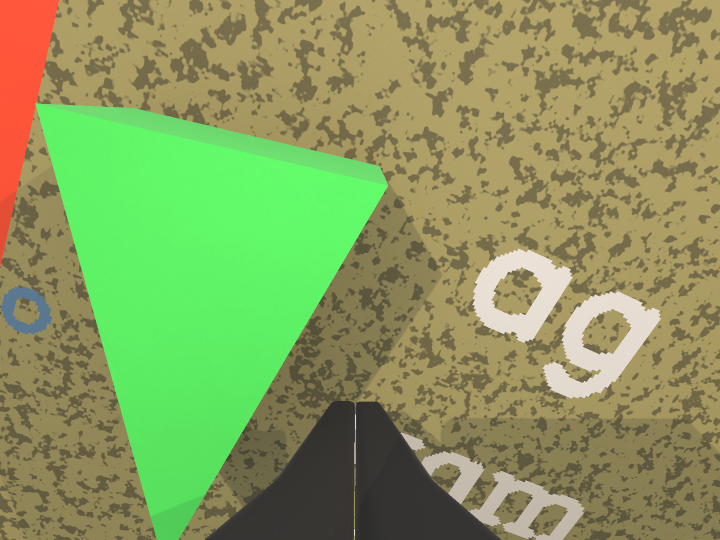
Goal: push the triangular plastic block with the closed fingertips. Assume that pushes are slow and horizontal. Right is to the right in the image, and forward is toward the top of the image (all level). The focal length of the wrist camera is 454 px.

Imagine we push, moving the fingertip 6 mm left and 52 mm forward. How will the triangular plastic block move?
It slides, and turns counterclockwise by about 25° (seen from above).

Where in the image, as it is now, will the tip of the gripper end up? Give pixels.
(324, 201)

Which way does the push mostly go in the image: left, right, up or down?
up
